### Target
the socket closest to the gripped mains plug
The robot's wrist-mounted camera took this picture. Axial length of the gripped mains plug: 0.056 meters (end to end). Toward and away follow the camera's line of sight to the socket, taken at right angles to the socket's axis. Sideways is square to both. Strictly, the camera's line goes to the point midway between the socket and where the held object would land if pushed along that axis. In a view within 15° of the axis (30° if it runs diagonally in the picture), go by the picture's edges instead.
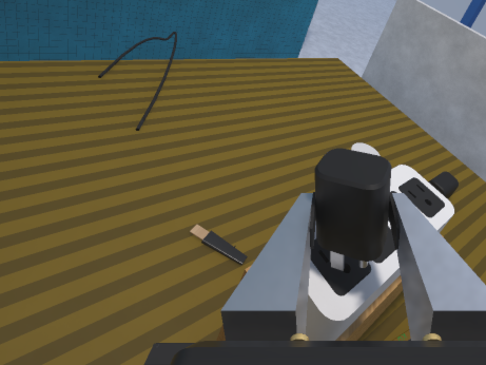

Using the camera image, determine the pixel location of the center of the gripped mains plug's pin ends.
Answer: (351, 260)

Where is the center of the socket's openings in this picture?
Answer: (338, 258)

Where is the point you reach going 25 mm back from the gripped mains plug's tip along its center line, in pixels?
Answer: (352, 221)

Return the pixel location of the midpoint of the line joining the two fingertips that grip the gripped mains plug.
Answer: (352, 201)

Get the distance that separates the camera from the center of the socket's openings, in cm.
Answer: 19.5 cm

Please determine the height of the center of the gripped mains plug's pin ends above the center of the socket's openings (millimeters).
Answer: 7.0

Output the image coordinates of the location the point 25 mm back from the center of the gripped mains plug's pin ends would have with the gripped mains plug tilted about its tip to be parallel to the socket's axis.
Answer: (371, 228)

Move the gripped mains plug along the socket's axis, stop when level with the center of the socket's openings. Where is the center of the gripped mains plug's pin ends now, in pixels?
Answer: (346, 269)

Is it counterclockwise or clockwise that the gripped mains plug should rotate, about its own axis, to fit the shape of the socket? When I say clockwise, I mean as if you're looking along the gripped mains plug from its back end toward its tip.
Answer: clockwise

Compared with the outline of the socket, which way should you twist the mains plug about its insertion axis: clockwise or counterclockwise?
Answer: Twist it clockwise.

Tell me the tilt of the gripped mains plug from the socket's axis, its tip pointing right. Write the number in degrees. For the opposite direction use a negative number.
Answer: 22

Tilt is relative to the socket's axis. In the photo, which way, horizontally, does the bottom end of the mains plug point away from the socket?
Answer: Right

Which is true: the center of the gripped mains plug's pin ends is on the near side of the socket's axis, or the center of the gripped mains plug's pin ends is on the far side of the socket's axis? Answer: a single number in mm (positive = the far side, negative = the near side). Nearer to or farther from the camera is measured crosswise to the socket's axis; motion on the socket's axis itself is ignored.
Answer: -2.1

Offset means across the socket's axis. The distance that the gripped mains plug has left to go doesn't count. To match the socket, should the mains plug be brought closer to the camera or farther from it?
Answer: Farther

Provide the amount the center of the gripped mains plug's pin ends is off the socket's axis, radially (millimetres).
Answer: 6.4
